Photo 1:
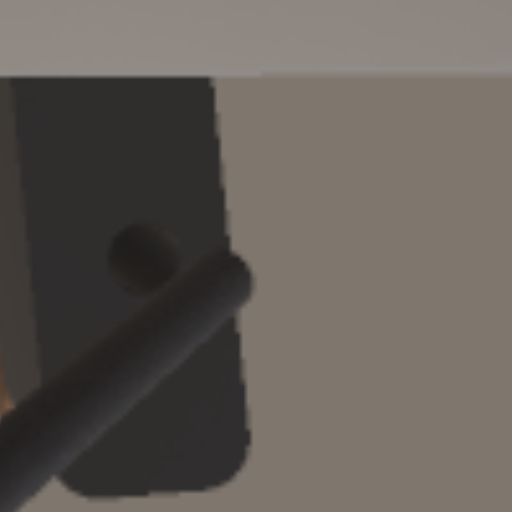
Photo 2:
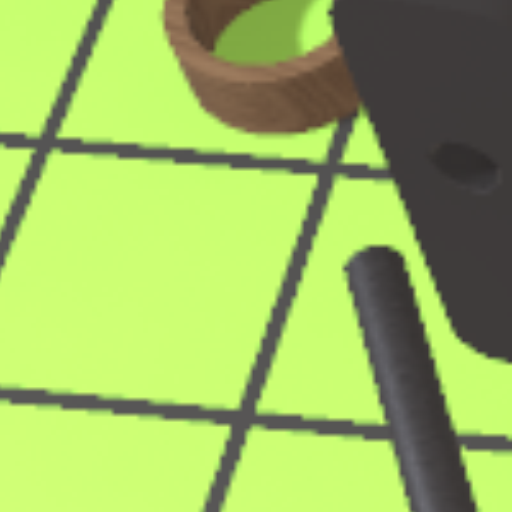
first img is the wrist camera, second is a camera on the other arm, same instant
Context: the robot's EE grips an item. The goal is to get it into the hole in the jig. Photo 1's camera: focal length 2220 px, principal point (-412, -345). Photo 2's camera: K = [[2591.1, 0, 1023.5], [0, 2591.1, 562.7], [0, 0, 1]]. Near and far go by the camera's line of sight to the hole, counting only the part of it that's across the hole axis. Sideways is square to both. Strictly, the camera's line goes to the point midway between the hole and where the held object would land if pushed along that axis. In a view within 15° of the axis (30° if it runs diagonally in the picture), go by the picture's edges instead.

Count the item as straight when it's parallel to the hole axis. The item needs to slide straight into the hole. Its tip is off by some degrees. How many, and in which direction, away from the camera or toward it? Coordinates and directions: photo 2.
19 degrees, away from the camera.

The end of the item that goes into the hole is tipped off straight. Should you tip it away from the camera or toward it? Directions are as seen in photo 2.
toward

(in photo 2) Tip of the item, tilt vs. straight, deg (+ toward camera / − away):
-19°

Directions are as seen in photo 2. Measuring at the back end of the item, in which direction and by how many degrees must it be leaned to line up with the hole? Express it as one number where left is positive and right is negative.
+29°

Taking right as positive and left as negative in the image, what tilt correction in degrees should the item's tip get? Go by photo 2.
29°

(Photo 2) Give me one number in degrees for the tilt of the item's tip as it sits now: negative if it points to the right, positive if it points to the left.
+29°

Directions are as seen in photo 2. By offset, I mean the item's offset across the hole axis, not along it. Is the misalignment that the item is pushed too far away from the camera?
Yes

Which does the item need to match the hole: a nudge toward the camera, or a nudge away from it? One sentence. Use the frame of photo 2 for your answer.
It needs a nudge toward the camera.

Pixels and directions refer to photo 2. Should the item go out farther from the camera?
No

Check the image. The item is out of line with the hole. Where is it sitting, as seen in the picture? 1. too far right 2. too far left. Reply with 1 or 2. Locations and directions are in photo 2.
2

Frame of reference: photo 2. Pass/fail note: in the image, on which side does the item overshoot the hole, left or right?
Left
